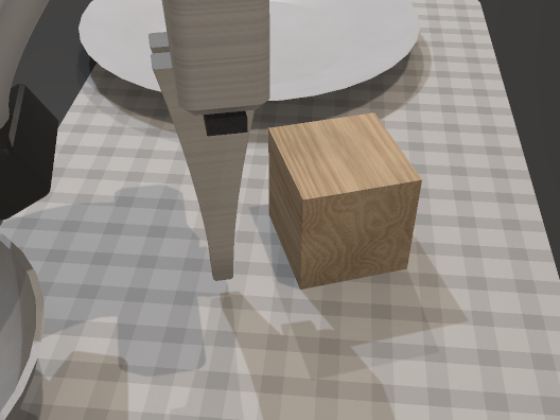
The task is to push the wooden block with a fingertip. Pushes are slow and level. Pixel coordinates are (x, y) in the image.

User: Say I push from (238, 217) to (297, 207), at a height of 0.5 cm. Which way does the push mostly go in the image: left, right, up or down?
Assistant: right

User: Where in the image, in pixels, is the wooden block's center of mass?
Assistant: (338, 199)

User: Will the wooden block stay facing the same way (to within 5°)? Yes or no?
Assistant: No
